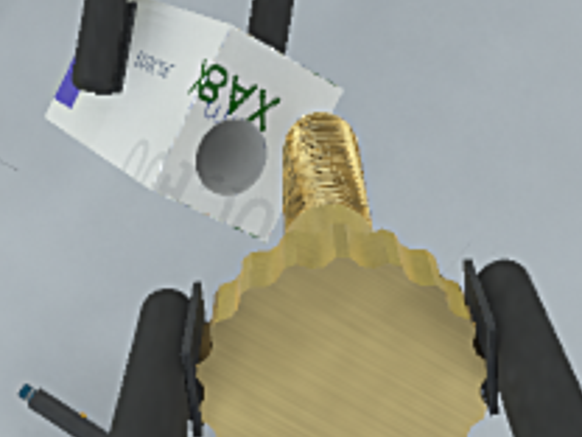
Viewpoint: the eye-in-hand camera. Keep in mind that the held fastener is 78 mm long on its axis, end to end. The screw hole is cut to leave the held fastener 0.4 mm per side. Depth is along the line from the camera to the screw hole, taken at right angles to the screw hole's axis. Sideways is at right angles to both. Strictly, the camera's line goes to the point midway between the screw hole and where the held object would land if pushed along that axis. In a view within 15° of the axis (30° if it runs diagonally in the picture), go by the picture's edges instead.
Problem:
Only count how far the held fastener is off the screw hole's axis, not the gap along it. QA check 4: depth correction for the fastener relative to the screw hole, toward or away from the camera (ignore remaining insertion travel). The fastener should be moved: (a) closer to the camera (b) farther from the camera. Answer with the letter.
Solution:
a

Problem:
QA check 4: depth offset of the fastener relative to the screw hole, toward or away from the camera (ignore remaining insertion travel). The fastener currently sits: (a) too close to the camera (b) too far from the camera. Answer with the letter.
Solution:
b

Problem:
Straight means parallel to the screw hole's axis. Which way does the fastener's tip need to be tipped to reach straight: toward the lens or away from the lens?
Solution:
Toward the lens, by 23°.

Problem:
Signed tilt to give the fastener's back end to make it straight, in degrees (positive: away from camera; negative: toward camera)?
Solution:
+23°

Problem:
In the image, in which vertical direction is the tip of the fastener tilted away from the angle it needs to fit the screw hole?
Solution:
Up

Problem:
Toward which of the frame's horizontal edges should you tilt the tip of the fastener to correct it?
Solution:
Toward the bottom edge

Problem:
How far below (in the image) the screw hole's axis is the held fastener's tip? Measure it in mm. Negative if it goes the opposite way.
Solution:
-7.9

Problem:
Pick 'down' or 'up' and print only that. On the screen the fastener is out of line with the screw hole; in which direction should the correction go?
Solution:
down
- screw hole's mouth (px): [231, 157]
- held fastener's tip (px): [320, 146]
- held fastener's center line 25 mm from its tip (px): [325, 202]
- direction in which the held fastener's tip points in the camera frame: [0.03, -0.40, 0.92]
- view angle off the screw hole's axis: 30°
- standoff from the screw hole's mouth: 9.0 mm
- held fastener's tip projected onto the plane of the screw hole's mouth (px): [293, 134]
